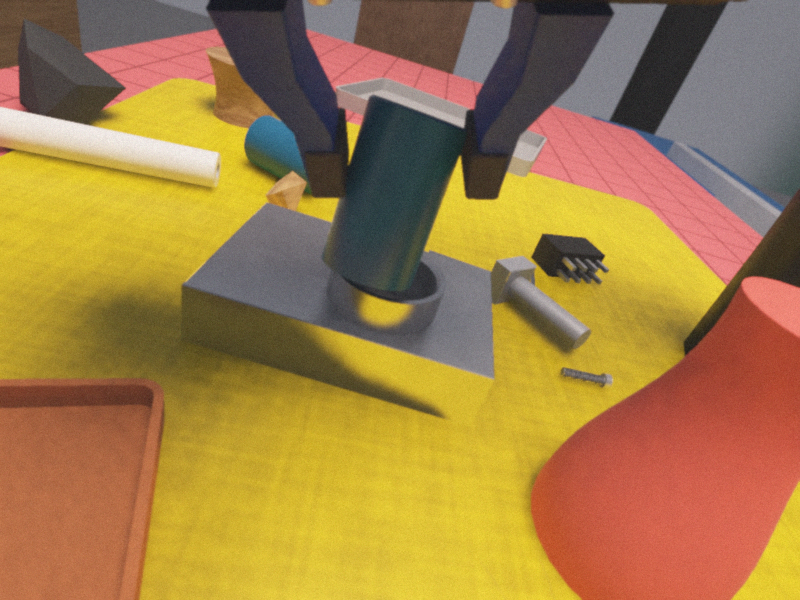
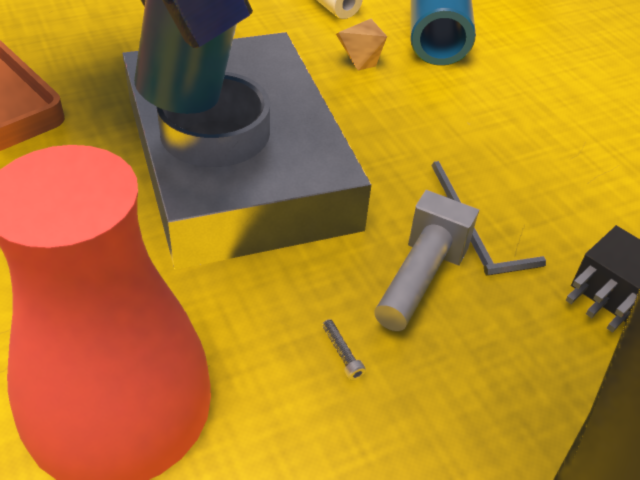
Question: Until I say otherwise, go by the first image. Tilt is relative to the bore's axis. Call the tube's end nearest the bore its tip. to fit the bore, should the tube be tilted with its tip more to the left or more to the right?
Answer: right
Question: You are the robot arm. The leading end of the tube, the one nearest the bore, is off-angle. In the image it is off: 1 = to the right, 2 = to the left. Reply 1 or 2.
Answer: 2
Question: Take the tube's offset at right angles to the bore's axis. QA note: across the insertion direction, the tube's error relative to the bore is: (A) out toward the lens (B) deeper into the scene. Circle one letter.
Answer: A
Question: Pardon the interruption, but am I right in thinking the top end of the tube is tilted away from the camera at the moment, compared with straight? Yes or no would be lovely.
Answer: Yes
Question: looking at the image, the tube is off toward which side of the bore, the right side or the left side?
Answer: the left side
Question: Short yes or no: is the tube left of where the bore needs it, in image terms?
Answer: Yes
